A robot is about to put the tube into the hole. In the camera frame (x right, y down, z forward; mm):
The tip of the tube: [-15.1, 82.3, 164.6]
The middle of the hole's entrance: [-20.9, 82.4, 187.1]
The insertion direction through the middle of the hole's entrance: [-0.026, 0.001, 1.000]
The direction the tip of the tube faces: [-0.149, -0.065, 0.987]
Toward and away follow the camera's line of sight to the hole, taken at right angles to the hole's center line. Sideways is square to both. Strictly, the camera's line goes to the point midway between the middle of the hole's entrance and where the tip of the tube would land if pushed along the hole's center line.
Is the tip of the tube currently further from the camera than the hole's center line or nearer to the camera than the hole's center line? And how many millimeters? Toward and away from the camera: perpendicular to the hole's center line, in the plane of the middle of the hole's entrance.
Nearer, 0.9 mm
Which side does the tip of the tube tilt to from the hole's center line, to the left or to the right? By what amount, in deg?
Left, 7.6°
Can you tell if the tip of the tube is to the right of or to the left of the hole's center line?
Right
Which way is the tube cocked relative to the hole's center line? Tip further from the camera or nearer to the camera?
Nearer
